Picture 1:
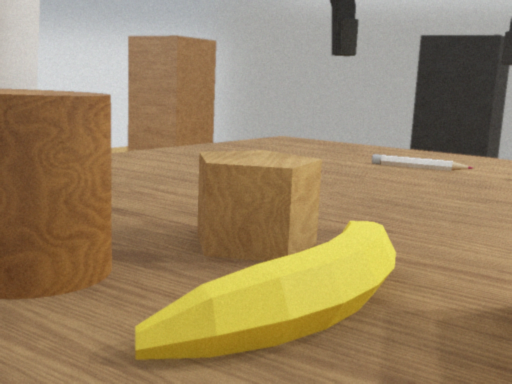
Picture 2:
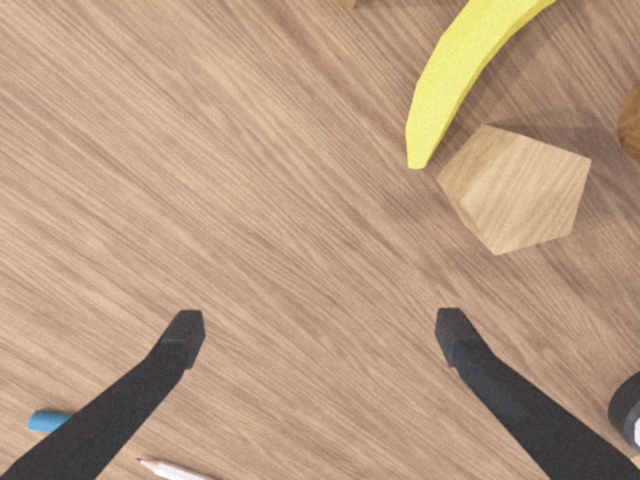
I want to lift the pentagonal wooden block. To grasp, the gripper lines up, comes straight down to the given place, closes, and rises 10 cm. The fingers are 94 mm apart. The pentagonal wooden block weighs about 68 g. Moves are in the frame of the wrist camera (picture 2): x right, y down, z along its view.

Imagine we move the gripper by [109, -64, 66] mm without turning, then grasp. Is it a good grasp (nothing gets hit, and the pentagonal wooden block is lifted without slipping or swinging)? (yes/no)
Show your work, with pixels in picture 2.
Open fingertips: [425, 187] and [585, 186]
Their height above the table: 11 mm
Way in: clear.
The fingers overlap it by 33 mm from their tips.
Width at the pads: 59 mm
Once gripped, the pads press on it head-on.
Weight: about 68 g
Center of mass: [506, 187], 4 mm horizontally from the middle of where it's gripped
The pads can hold that.
Answer: yes

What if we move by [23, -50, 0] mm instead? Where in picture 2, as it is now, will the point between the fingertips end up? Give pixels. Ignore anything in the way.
[375, 199]

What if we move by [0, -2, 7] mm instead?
[320, 314]

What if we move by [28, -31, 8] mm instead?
[386, 244]

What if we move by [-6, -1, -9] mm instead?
[304, 324]

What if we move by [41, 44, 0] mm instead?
[421, 429]

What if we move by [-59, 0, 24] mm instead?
[194, 310]

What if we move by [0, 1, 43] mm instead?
[320, 305]
